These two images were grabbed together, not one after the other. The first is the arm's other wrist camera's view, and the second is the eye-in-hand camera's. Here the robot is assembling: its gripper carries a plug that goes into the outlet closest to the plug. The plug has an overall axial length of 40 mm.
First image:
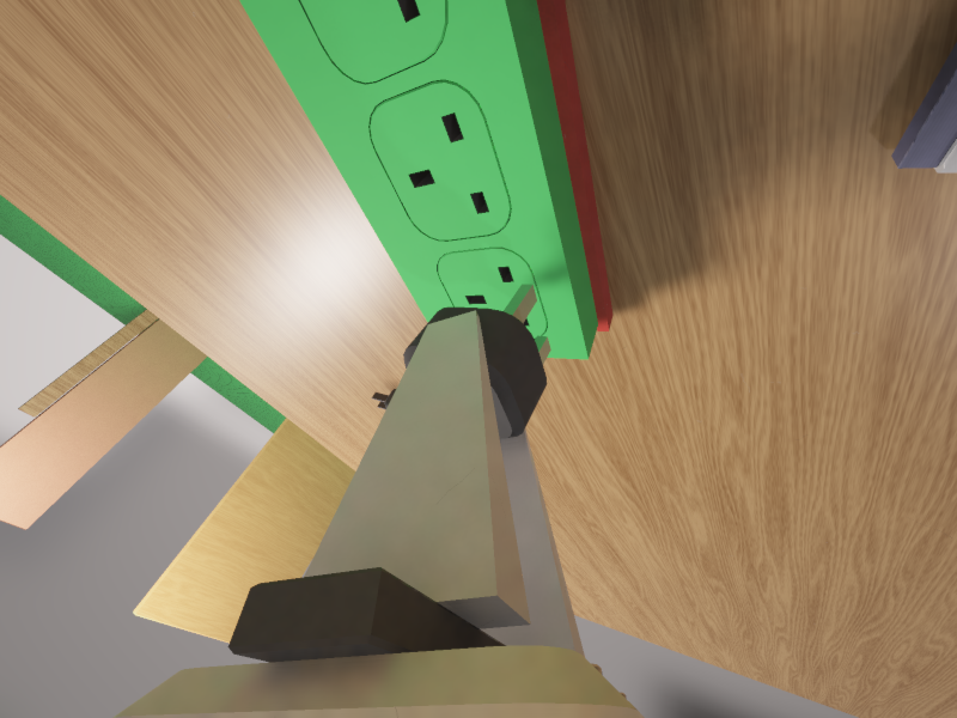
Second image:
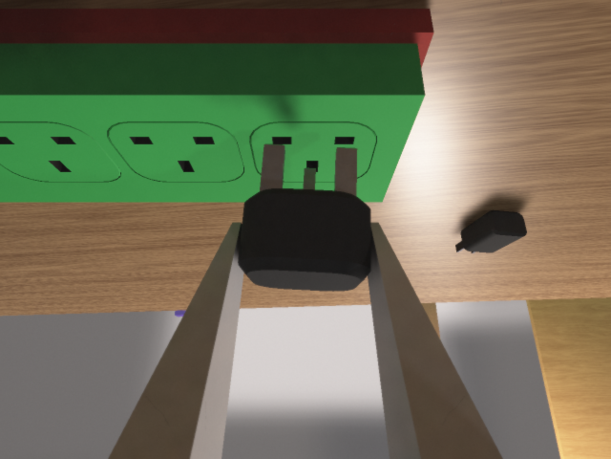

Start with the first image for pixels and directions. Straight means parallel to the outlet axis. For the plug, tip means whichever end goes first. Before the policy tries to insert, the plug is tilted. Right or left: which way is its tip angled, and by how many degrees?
Right, 6.1 degrees
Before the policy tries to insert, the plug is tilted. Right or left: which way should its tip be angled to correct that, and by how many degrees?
Left, 6.1 degrees
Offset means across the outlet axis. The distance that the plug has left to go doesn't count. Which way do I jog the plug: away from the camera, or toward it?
away
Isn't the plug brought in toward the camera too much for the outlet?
Yes
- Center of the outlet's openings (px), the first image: (492, 299)
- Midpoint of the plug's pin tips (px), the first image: (513, 316)
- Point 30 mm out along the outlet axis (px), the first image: (462, 355)
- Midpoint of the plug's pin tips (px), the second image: (310, 162)
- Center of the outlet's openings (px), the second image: (312, 155)
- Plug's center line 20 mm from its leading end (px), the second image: (307, 219)
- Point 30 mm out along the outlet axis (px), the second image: (313, 229)
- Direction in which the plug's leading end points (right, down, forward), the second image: [0.05, -0.95, 0.30]
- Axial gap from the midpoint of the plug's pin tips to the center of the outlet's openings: 0.0116 m
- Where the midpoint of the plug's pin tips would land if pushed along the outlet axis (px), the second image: (310, 133)
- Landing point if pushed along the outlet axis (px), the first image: (523, 295)
